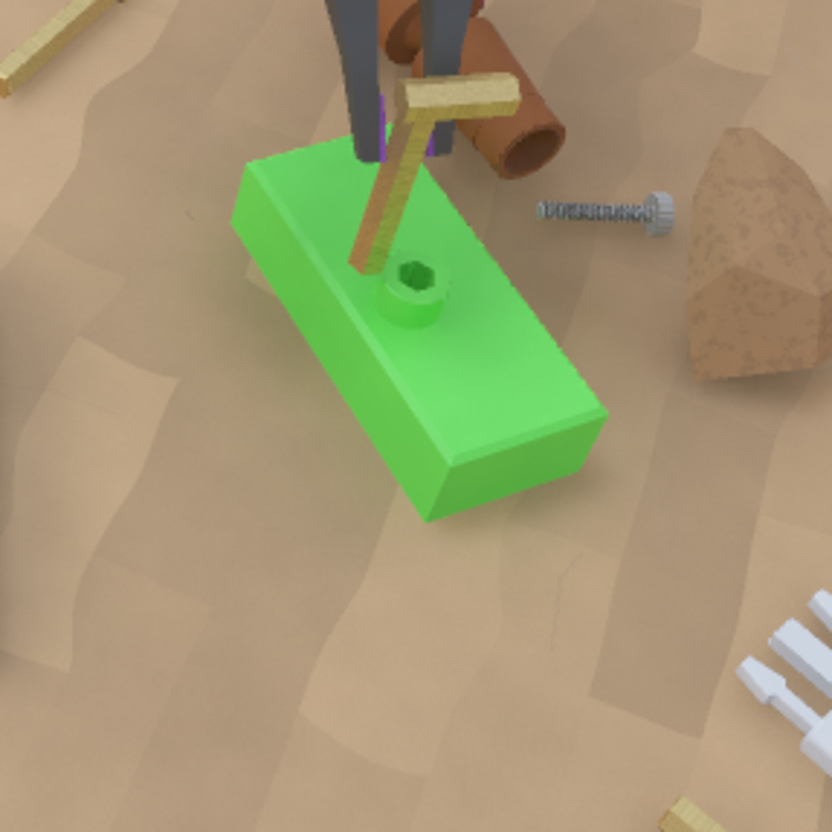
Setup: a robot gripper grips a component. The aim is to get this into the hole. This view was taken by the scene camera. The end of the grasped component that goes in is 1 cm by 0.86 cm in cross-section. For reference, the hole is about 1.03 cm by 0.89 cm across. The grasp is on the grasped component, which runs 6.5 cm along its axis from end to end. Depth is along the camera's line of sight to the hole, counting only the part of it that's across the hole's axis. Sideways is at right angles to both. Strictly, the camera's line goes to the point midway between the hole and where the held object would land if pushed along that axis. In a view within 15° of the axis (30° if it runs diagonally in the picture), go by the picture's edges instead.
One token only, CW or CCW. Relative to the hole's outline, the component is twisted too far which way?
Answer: CW
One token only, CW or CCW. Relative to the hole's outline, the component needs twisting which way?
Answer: CCW
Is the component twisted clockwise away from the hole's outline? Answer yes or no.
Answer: Yes
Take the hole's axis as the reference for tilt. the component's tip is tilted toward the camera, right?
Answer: no
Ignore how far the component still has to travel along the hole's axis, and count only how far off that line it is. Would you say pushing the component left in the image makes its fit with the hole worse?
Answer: Yes
